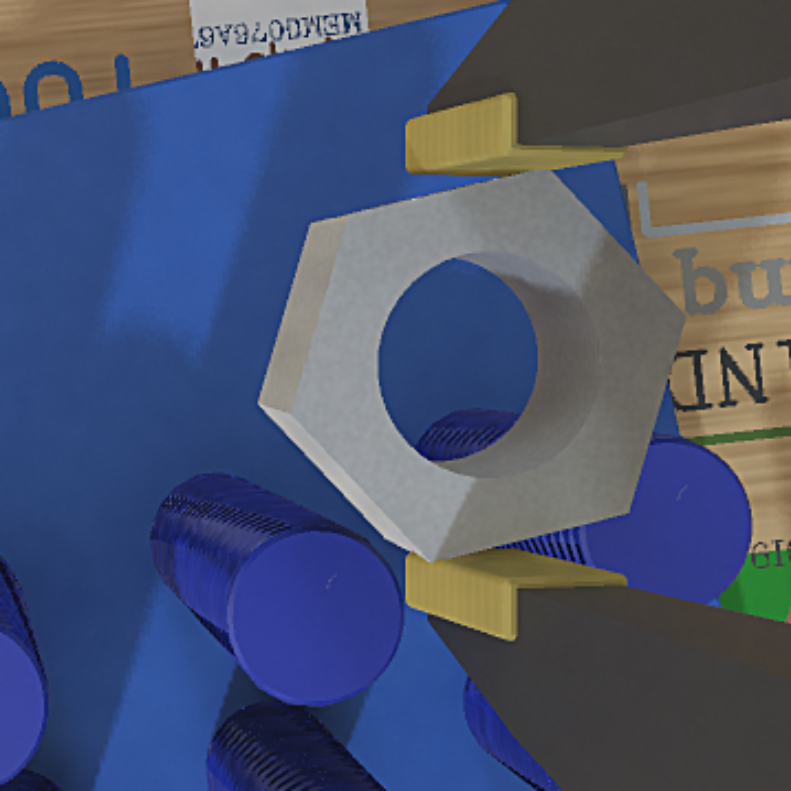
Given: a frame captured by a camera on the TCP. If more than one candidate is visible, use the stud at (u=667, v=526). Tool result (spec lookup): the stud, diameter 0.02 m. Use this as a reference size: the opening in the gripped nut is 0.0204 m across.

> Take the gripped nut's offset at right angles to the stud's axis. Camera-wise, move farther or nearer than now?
Farther
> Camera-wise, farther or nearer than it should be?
Nearer
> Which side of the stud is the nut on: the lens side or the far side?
the lens side
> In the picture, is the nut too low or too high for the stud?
It's too high in the picture.
